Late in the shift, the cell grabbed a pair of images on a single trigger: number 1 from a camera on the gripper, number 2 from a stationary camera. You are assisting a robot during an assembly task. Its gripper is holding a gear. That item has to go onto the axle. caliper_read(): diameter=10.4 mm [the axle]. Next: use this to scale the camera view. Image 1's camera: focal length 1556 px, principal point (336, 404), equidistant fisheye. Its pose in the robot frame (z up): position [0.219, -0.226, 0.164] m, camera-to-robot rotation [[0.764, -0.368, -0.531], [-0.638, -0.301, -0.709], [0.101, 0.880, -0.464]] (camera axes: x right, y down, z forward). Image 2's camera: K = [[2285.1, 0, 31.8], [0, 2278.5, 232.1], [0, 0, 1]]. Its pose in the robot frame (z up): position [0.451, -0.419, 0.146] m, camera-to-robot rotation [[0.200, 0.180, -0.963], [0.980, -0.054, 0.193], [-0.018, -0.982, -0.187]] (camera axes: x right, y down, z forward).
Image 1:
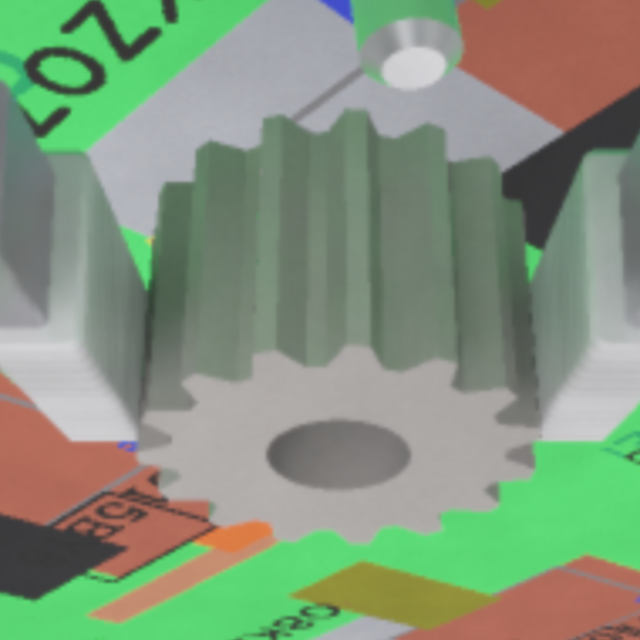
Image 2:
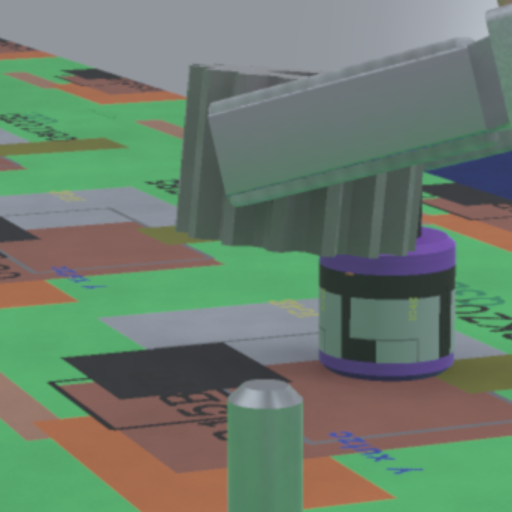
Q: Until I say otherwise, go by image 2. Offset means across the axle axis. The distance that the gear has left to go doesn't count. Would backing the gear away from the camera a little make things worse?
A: Yes
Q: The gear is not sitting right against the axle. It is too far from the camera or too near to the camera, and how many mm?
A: Too far from the camera, by 8.5 mm.
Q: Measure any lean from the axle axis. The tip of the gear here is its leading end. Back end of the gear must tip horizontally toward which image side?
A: Left
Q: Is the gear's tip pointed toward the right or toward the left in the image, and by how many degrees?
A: Toward the left, 5.1°
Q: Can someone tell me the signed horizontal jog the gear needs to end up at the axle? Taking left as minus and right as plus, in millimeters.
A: -4.0 mm
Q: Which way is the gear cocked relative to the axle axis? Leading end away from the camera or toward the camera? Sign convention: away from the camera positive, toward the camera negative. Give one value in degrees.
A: -4.2
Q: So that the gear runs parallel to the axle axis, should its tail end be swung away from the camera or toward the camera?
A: toward
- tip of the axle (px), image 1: (413, 68)
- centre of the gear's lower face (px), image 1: (338, 231)
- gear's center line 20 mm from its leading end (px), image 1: (338, 422)
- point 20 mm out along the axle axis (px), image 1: (442, 236)
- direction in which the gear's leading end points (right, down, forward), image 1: [0.00, -0.86, 0.51]
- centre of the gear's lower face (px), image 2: (294, 239)
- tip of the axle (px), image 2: (265, 385)
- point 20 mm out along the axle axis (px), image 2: (265, 243)
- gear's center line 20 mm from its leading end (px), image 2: (307, 97)
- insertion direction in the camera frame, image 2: [0.02, 0.98, 0.19]
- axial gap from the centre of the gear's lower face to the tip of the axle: 18.9 mm
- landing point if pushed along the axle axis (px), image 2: (293, 370)
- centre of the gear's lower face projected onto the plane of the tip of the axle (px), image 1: (318, 72)
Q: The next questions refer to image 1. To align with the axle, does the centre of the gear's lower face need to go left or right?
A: right
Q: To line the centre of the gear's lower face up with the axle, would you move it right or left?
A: right
